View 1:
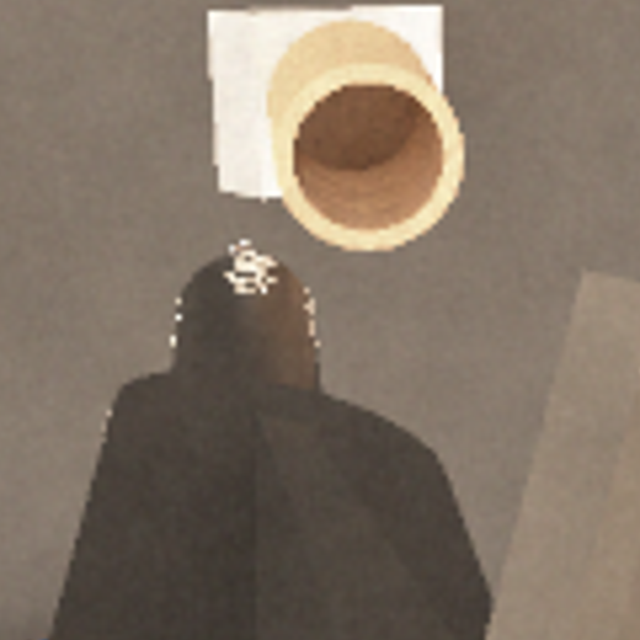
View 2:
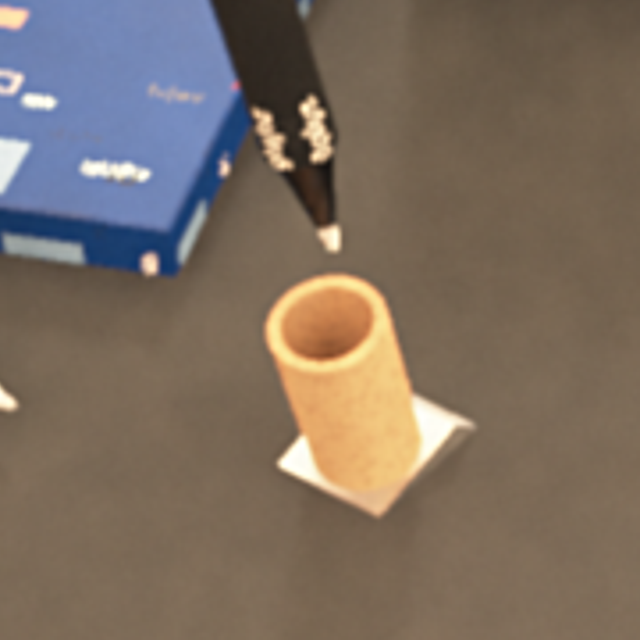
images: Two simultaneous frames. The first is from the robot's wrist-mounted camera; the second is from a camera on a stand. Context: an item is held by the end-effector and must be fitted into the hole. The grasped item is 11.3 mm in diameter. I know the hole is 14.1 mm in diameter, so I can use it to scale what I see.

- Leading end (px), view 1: [243, 248]
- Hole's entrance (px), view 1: [368, 157]
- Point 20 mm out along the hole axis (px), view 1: [383, 204]
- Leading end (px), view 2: [333, 247]
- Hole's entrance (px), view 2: [327, 323]
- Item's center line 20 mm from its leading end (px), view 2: [302, 153]
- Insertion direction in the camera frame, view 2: [0.10, 0.52, 0.85]
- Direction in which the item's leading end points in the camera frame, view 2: [0.12, 0.53, 0.84]
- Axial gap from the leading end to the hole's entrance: 0.2 mm
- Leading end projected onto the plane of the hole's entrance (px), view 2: [333, 248]
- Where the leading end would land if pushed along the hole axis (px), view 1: [243, 247]
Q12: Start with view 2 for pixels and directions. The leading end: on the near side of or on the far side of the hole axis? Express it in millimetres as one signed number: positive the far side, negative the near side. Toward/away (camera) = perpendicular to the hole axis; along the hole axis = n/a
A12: 13.7
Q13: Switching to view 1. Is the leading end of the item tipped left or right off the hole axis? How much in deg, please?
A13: 0°
